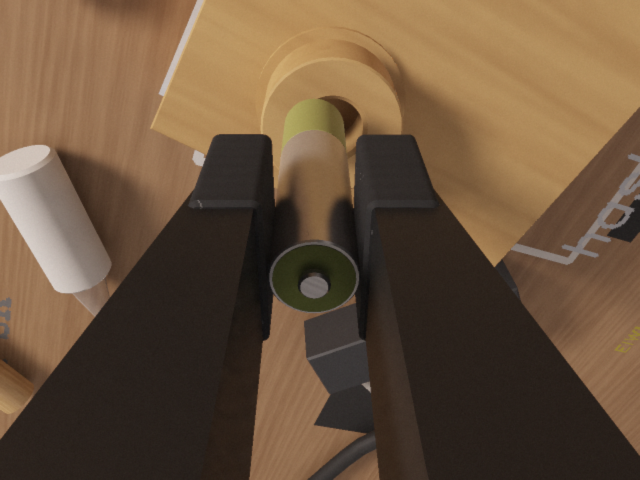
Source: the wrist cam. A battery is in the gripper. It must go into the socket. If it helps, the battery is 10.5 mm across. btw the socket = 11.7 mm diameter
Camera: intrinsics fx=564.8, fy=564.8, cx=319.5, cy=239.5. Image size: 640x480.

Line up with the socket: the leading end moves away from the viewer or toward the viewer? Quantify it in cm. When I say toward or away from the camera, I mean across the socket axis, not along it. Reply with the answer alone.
Away, 0.3 cm

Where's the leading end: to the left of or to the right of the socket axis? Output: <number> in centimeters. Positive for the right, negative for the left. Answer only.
-0.3

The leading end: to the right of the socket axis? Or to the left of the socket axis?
Left
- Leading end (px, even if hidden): (314, 126)
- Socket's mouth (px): (332, 130)
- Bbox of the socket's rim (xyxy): [301, 100, 363, 158]
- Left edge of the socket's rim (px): (300, 131)
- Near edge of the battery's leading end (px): (312, 99)
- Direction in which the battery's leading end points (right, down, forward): [-0.01, -0.56, 0.83]
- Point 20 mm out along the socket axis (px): (335, 180)
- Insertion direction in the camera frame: [-0.01, -0.56, 0.83]
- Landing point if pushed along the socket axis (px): (314, 115)
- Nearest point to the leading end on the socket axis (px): (332, 141)
